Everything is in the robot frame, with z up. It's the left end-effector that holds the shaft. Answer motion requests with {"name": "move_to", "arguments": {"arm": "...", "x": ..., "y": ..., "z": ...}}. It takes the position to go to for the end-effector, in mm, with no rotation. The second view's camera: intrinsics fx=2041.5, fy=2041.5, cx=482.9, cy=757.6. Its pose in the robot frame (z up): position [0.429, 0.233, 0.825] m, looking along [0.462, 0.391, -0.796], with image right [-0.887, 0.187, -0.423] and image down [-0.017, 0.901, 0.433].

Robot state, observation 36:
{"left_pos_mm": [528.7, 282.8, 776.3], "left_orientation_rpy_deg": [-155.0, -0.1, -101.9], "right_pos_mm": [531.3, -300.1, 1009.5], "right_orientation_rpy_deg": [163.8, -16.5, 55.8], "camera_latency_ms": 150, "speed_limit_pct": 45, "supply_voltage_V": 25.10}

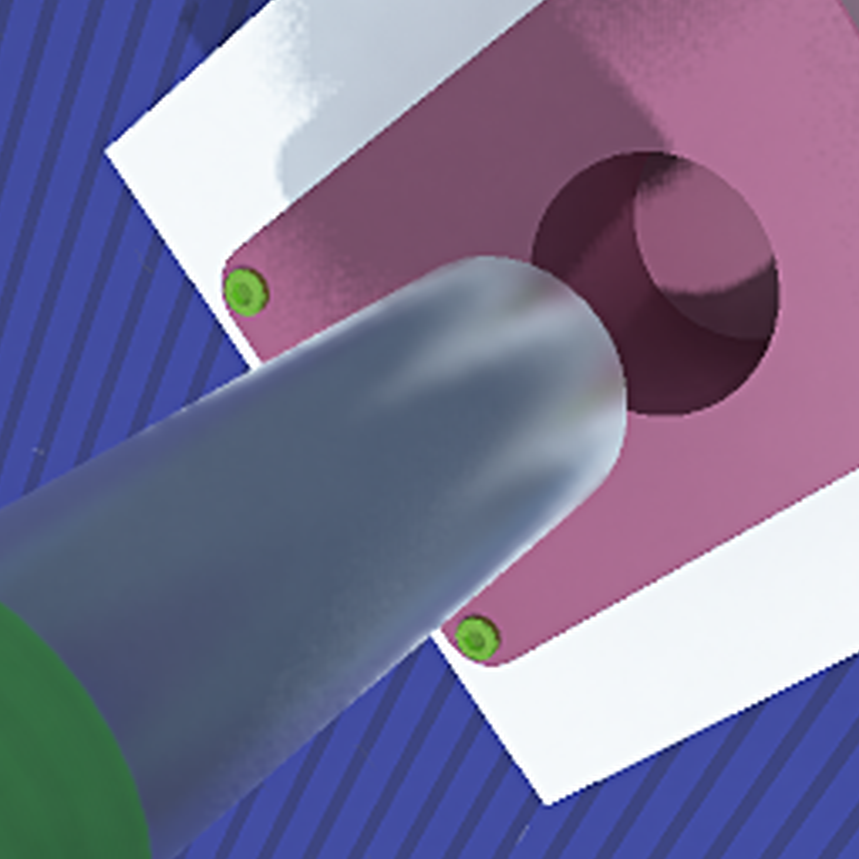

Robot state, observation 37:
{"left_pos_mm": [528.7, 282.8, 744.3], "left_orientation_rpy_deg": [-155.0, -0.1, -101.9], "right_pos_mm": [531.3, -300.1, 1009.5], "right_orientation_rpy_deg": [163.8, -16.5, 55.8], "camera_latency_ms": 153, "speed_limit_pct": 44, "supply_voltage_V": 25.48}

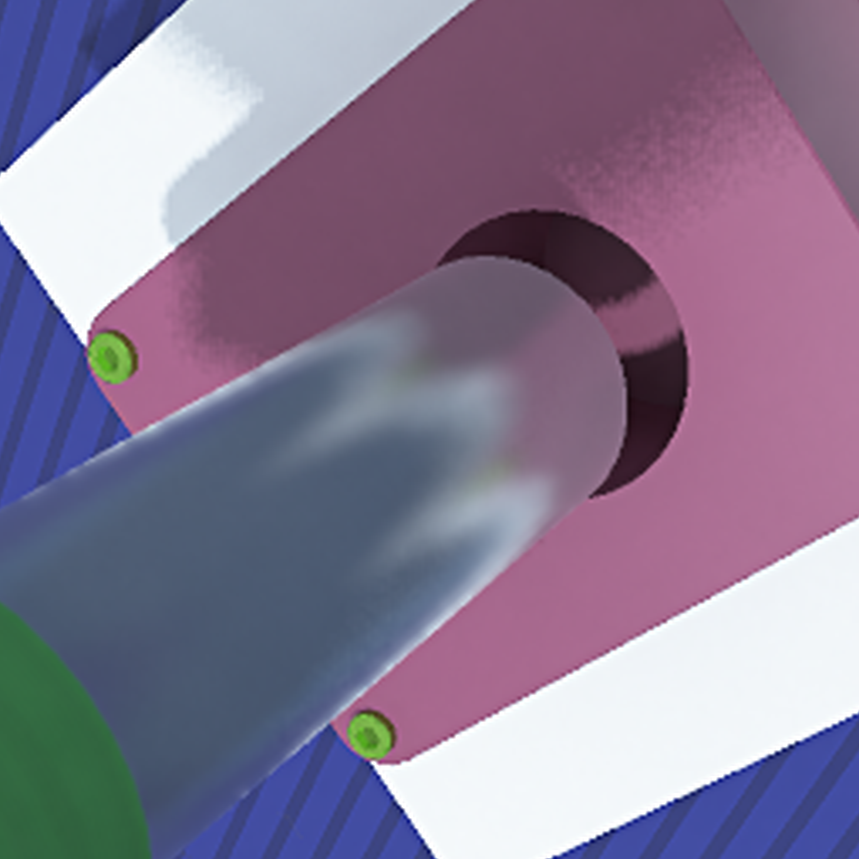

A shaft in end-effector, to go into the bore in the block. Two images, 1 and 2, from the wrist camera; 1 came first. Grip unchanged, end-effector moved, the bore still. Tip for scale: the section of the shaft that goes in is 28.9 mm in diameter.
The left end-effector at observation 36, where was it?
[528.7, 282.8, 776.3]

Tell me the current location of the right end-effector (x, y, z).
[531.3, -300.1, 1009.5]
